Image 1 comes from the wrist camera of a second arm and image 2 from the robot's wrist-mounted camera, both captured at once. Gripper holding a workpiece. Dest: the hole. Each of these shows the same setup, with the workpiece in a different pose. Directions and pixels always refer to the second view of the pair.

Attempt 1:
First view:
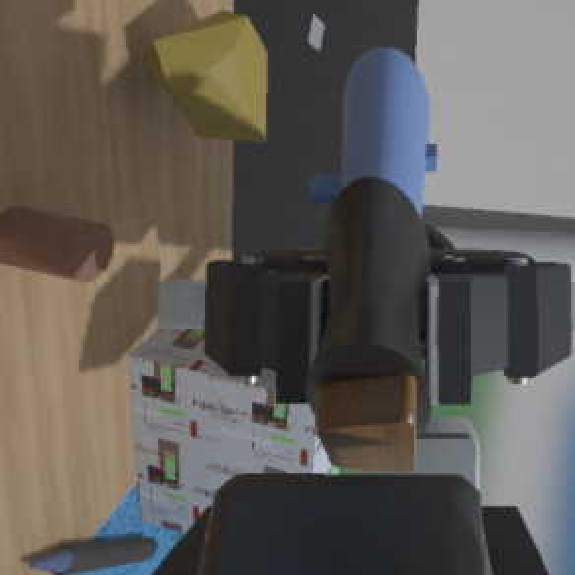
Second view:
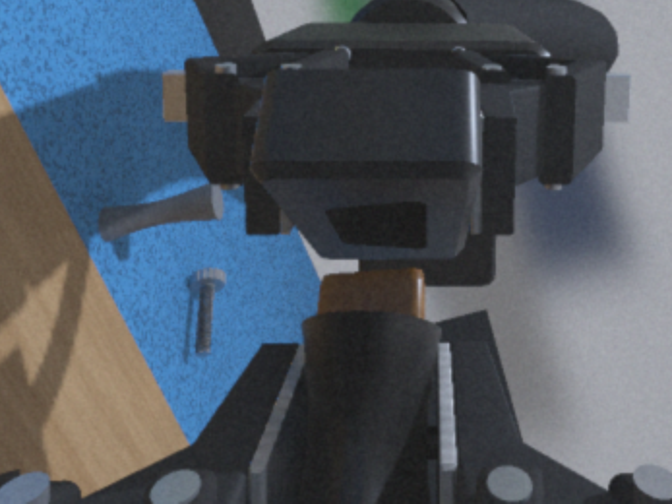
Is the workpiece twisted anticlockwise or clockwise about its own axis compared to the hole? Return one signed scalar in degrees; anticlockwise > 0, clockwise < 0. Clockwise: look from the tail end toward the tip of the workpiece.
0
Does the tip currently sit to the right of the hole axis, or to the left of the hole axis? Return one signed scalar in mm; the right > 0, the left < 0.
0
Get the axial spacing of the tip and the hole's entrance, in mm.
9 mm

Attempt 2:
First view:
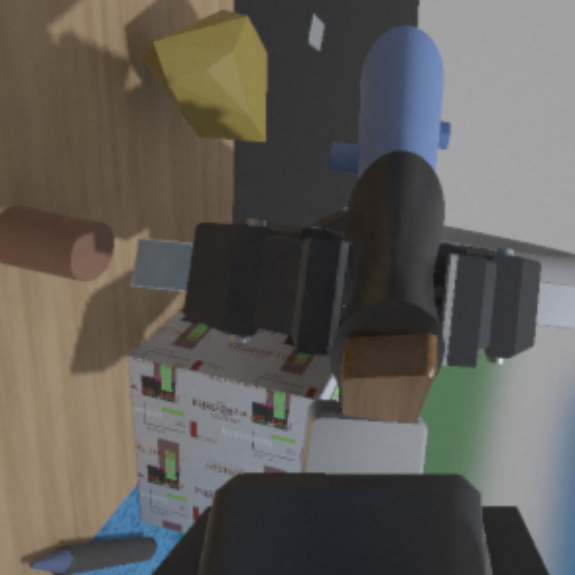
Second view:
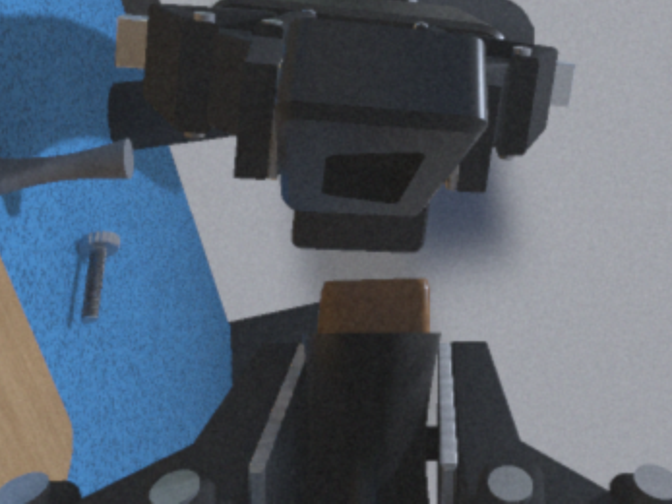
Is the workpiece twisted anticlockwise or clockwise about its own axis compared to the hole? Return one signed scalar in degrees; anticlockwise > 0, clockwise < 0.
+6
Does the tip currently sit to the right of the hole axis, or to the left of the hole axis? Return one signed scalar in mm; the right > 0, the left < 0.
+2
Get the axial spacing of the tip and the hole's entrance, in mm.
19 mm

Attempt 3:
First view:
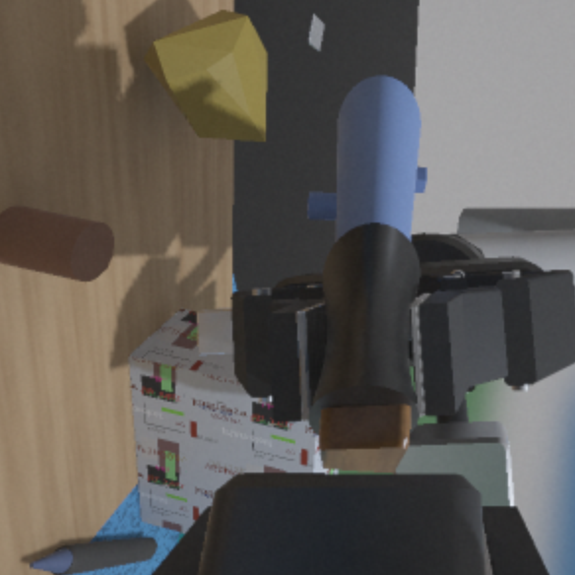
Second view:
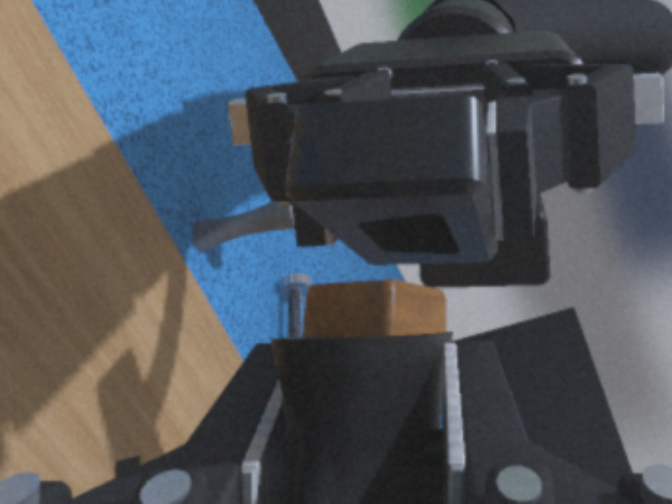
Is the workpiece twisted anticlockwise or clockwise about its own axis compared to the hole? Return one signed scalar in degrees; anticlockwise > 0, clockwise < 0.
+6
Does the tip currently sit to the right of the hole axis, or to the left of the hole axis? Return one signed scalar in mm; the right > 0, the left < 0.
-5
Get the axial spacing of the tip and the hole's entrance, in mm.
11 mm

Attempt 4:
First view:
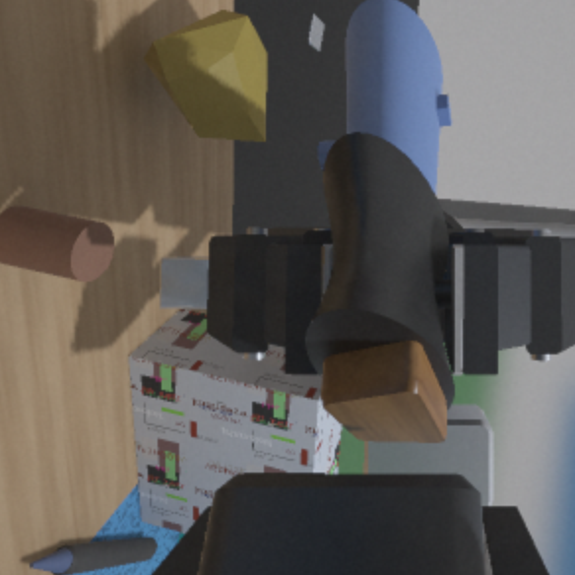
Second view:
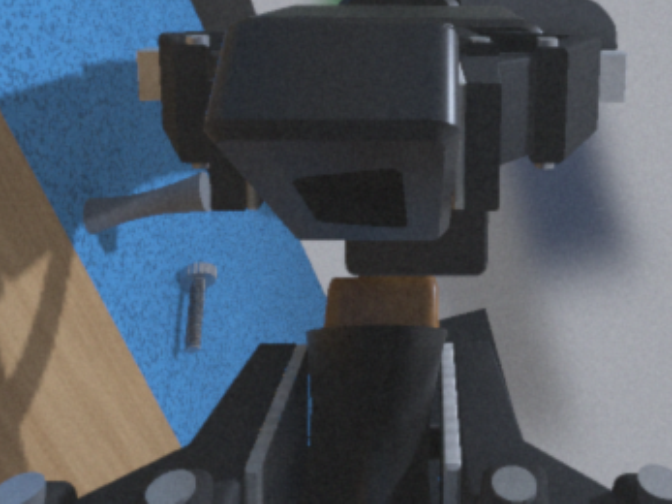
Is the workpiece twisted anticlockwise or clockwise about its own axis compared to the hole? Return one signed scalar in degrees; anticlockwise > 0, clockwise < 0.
-9
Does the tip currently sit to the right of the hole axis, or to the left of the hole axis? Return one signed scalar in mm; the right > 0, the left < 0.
+4
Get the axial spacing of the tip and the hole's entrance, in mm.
11 mm

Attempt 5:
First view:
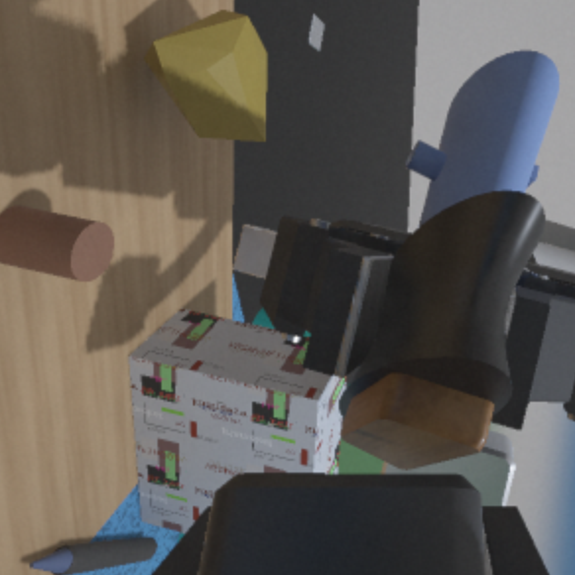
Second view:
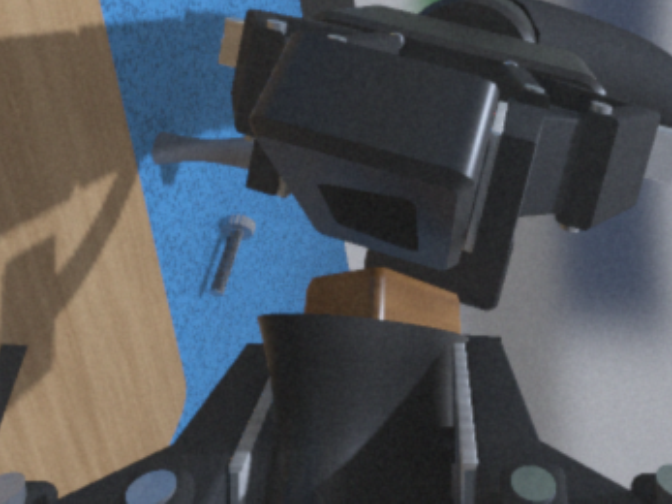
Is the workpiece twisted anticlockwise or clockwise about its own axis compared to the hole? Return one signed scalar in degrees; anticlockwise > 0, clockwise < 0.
+23
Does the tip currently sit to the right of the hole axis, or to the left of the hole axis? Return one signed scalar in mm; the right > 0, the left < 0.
+6
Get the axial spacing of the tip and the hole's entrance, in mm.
9 mm
